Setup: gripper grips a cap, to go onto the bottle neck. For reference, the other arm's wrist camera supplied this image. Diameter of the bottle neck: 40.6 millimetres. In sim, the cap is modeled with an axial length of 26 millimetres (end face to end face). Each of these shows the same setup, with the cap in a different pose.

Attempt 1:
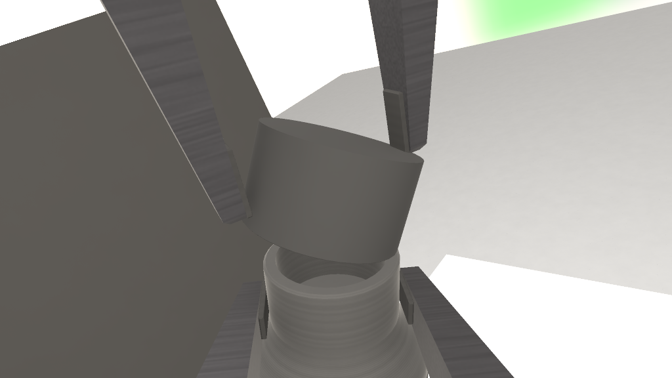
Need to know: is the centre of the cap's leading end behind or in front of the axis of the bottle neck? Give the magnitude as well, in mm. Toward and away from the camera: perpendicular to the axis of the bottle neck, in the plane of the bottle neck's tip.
1 mm in front

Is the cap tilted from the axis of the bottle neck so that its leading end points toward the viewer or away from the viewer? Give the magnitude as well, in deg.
8.8° toward

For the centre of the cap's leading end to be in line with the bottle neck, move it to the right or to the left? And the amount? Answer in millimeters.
3 mm right

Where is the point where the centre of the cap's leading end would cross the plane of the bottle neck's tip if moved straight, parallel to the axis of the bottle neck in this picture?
[321, 256]

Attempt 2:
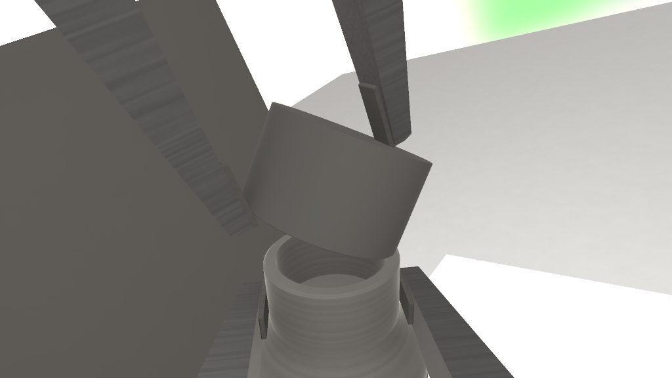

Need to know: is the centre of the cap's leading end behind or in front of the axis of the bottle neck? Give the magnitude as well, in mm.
3 mm in front

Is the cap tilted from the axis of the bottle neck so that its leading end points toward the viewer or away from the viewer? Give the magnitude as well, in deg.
11.1° toward

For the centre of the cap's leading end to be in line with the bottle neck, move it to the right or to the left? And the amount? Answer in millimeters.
3 mm right

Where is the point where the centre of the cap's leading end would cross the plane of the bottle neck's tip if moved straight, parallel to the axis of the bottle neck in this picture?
[321, 259]

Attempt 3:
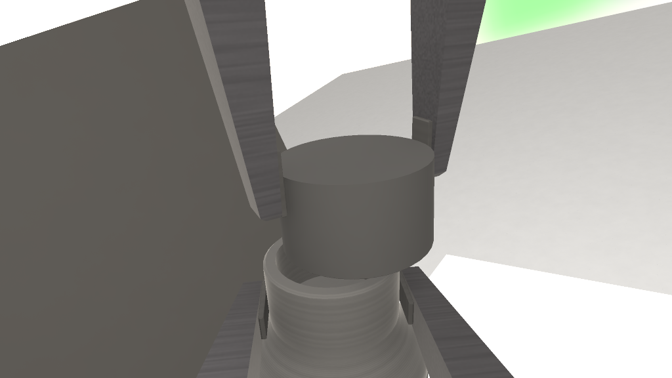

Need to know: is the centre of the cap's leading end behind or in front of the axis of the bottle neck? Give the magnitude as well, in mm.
5 mm behind

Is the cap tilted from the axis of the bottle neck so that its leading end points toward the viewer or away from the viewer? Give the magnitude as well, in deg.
1.5° toward

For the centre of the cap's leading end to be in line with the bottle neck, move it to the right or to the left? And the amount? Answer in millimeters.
8 mm left

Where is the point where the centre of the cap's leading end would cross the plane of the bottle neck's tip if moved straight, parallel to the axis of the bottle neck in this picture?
[357, 244]

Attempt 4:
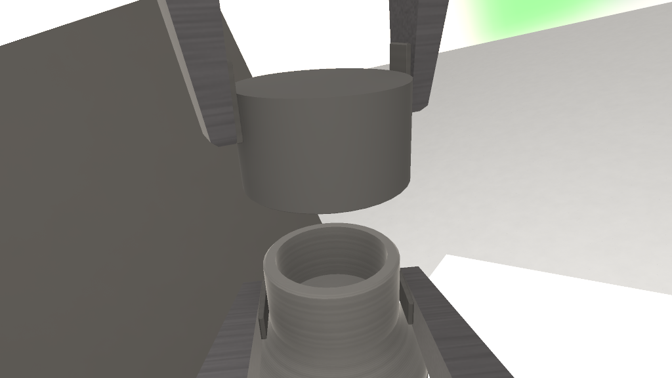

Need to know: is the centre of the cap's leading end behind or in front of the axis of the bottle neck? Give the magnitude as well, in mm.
0 mm

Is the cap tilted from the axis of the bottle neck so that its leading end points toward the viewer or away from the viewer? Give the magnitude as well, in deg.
0.0°

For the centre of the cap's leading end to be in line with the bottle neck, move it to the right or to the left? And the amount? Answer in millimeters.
0 mm

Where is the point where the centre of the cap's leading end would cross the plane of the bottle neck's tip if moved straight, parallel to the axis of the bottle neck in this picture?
[331, 253]

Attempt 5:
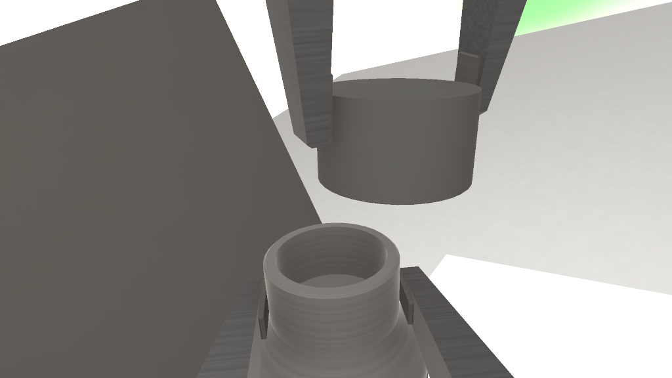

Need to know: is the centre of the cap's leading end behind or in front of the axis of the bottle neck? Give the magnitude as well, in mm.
11 mm behind

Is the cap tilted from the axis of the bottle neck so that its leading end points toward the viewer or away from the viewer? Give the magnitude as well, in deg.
2.4° toward

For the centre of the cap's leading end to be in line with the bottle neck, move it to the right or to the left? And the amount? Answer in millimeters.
19 mm left

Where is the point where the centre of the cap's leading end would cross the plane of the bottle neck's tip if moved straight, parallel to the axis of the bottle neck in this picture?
[392, 233]

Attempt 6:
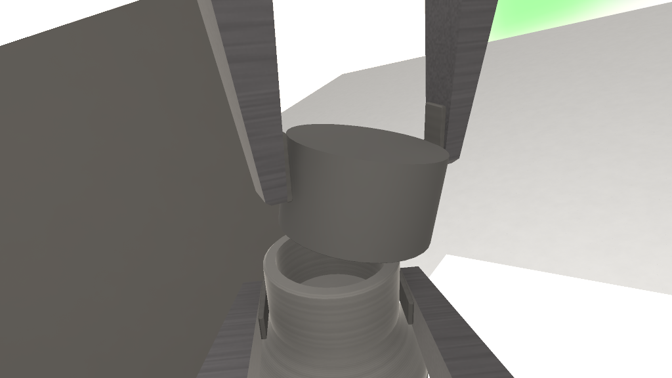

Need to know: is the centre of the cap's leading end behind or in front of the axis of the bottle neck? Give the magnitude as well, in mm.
4 mm behind

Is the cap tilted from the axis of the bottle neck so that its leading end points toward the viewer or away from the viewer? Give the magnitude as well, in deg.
4.7° toward

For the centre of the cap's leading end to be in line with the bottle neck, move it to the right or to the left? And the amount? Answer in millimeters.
7 mm left

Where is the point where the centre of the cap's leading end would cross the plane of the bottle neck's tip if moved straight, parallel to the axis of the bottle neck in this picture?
[354, 245]

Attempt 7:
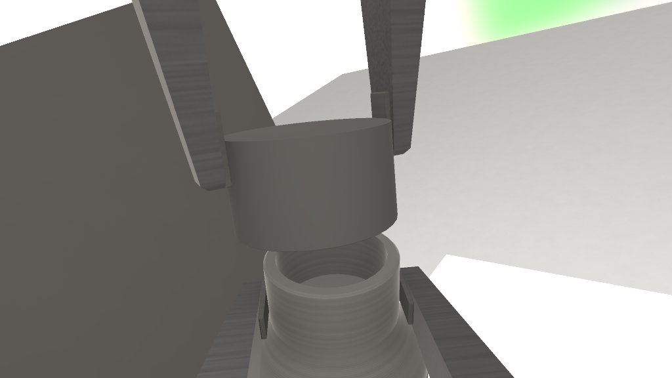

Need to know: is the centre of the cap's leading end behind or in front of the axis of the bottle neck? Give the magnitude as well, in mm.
2 mm in front

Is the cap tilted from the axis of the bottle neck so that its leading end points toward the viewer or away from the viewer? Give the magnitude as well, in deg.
9.8° toward

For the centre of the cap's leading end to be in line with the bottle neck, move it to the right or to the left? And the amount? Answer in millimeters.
4 mm right

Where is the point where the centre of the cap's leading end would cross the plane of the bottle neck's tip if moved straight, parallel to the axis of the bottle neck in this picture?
[319, 257]

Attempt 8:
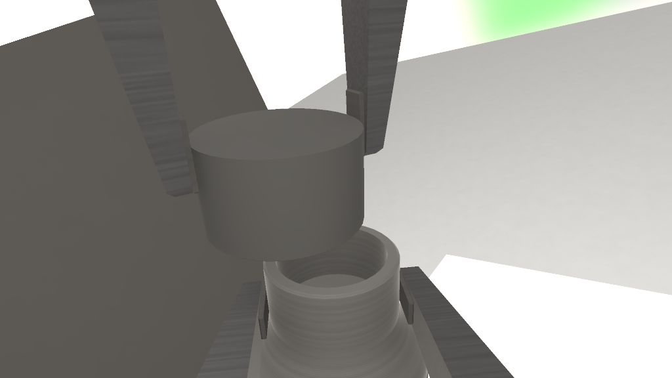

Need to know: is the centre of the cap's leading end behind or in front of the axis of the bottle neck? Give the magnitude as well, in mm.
2 mm behind

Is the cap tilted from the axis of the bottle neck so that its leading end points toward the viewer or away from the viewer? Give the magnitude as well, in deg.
1.5° away

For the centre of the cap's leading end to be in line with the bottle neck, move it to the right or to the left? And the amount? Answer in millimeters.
12 mm right

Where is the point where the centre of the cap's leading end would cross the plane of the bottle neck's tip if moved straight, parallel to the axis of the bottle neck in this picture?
[289, 253]
